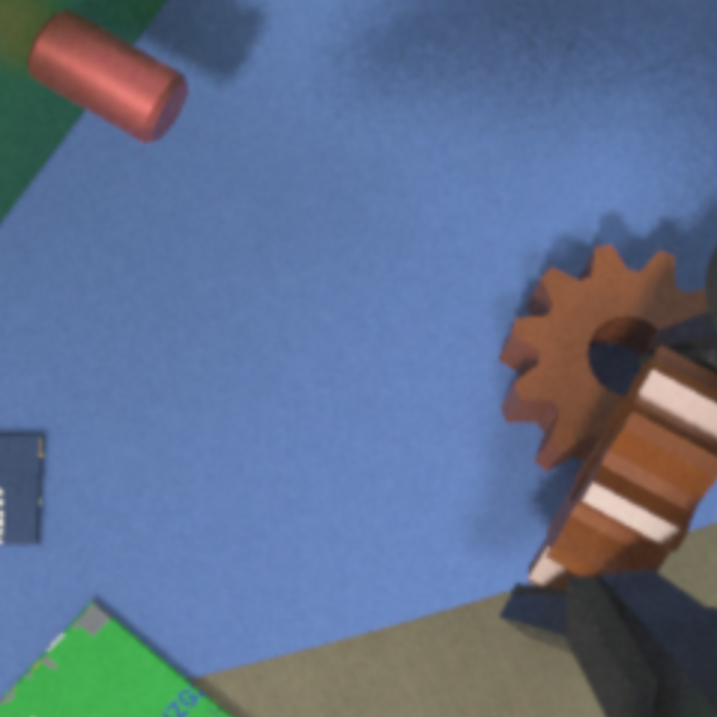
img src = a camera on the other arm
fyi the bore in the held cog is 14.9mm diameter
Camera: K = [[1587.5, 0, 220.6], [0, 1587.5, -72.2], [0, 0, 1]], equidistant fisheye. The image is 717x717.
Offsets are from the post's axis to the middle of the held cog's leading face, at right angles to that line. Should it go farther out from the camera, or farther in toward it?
Farther out from the camera, 4 mm.
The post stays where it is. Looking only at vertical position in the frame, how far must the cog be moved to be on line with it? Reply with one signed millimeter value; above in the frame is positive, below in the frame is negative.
+16 mm
